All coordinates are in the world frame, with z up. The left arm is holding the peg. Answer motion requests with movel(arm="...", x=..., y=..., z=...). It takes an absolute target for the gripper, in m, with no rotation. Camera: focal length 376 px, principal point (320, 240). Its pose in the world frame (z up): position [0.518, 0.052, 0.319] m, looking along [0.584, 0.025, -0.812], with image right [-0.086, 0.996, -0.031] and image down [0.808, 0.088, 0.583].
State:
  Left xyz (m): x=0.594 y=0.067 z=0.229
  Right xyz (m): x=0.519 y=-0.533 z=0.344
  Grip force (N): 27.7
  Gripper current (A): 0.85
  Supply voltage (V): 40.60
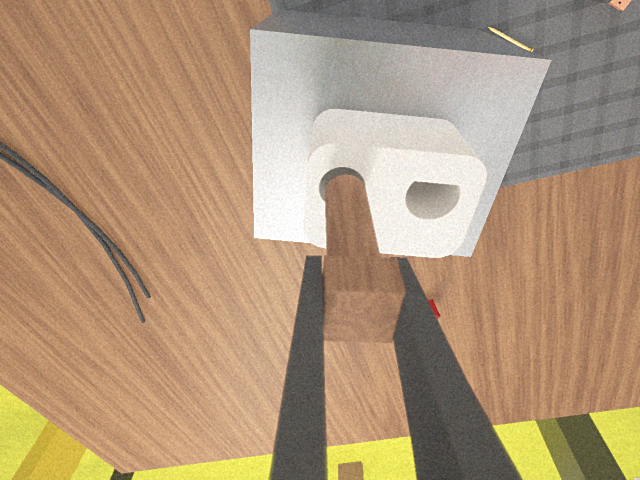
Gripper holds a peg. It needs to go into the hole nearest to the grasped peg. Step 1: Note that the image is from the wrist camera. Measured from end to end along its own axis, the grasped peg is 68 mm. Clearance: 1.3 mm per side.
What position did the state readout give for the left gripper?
x=0.594 y=0.067 z=0.229
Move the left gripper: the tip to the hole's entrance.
movel(arm="left", x=0.594, y=0.066, z=0.225)
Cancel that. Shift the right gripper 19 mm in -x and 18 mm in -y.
movel(arm="right", x=0.500, y=-0.551, z=0.344)
